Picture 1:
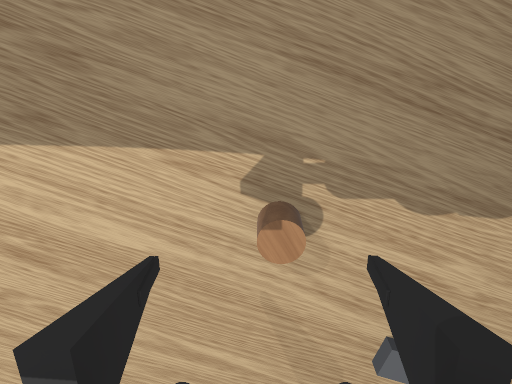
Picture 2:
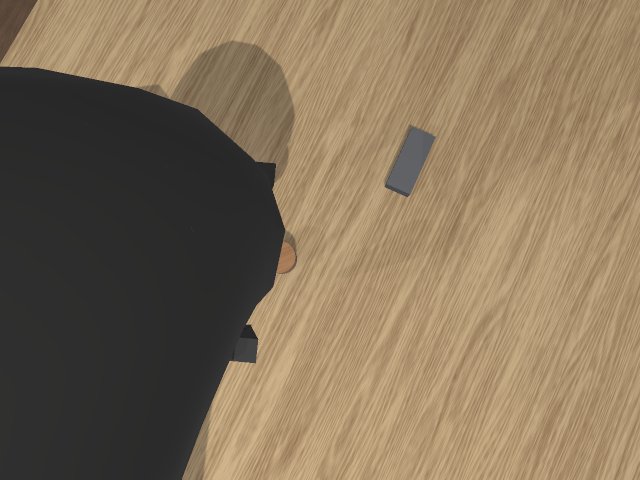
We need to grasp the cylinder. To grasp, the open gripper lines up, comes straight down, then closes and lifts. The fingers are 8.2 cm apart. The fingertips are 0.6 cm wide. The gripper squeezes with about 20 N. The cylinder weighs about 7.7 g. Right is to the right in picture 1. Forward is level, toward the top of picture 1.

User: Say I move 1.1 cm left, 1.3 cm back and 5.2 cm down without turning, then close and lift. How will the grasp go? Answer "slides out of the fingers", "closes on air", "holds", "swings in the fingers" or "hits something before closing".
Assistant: holds
